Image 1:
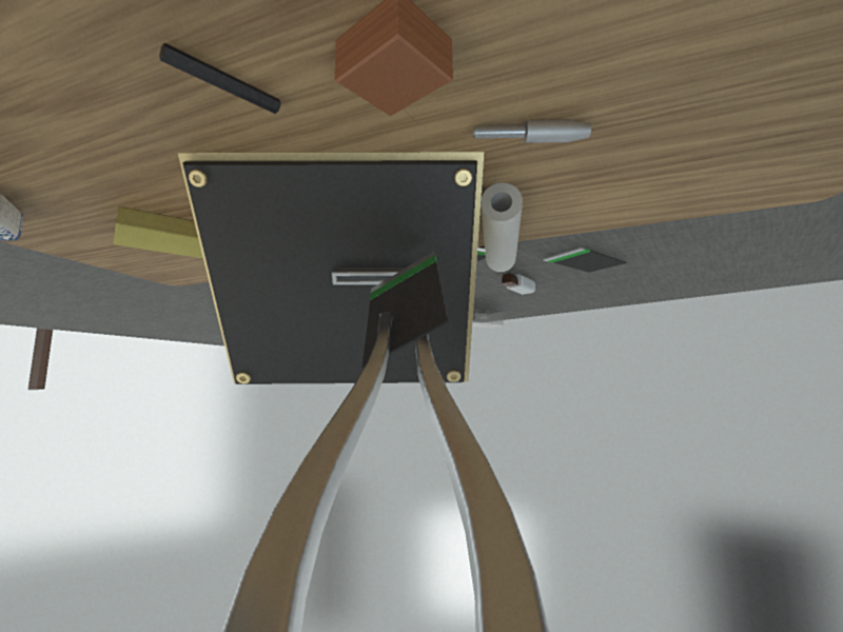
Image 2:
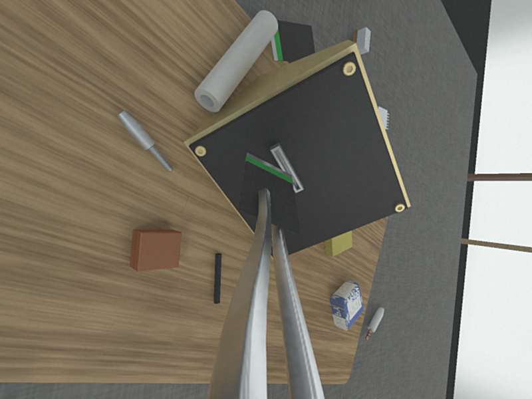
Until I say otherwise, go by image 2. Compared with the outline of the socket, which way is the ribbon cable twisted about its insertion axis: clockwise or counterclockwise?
It's twisted counterclockwise.
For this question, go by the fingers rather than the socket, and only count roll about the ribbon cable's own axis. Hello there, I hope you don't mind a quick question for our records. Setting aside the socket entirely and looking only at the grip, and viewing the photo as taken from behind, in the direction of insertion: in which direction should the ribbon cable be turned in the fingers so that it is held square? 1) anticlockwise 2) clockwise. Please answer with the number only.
2
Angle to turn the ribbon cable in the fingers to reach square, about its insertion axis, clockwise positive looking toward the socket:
+32°
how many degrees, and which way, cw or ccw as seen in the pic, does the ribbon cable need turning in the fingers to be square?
32° cw
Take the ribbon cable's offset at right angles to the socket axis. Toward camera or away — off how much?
9.1 mm toward the camera.
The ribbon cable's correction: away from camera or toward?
Away from the camera.
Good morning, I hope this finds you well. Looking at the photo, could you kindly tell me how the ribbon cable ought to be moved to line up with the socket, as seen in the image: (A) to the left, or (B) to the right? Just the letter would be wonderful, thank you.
B
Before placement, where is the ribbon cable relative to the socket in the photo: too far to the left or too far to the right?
It's too far to the left.
